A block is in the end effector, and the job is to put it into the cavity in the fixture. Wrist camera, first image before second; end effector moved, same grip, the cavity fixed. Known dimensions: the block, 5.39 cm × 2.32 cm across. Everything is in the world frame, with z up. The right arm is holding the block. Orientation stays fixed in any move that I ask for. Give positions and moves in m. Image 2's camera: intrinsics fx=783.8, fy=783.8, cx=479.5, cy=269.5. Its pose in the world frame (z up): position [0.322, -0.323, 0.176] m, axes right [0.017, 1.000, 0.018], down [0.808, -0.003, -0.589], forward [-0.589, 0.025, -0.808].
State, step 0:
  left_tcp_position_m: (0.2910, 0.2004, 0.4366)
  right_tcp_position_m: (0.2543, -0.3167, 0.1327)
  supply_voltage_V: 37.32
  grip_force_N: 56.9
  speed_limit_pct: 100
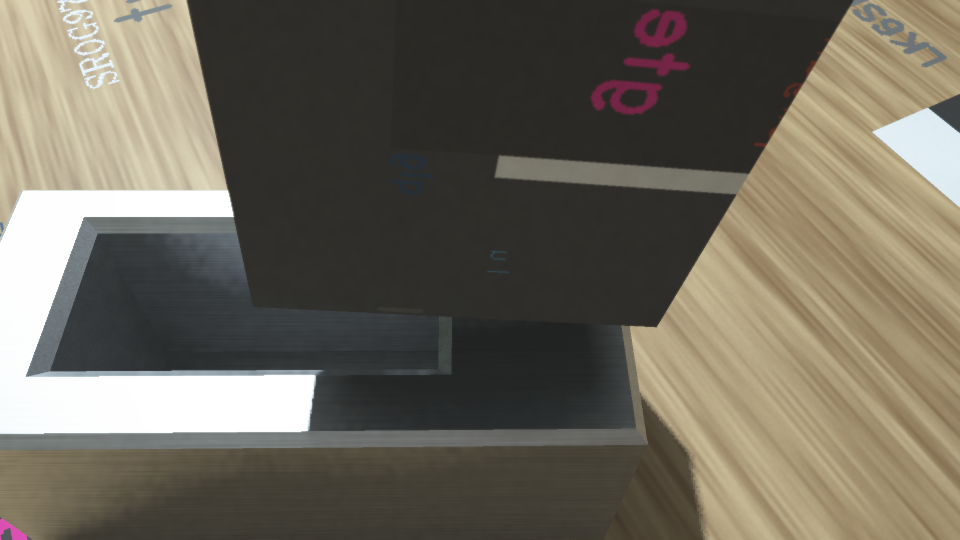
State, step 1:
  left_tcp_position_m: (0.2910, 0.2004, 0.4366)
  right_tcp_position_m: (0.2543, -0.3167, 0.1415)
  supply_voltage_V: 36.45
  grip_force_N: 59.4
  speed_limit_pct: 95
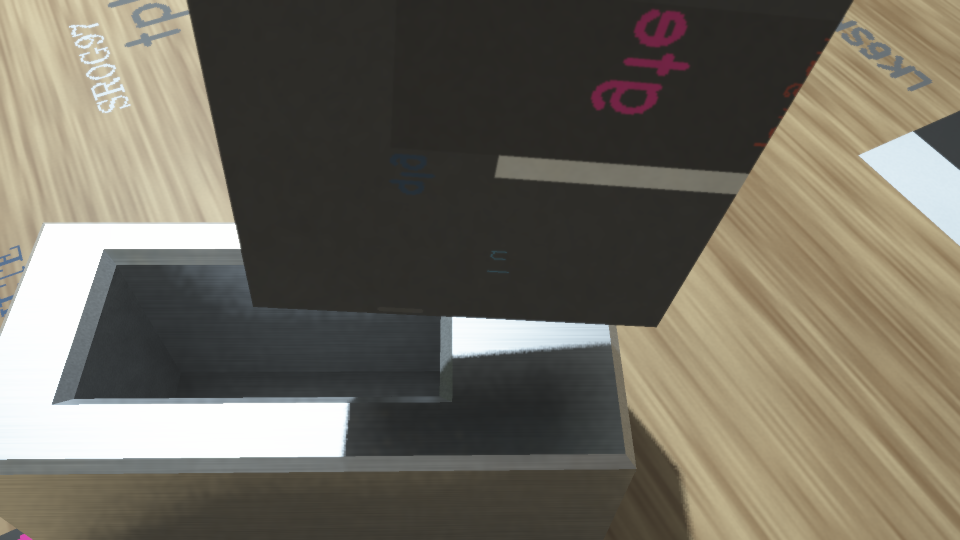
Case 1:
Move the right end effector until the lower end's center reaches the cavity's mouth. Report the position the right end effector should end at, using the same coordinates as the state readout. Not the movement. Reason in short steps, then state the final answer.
Now at (0.2543, -0.3167, 0.1415)
Move by (-0.0010, -0.0314, -0.0202)
x: 0.2543 - 0.0010 = 0.2533
y: -0.3167 - 0.0314 = -0.3481
z: 0.1415 - 0.0202 = 0.1213
Answer: (0.2533, -0.3481, 0.1213)
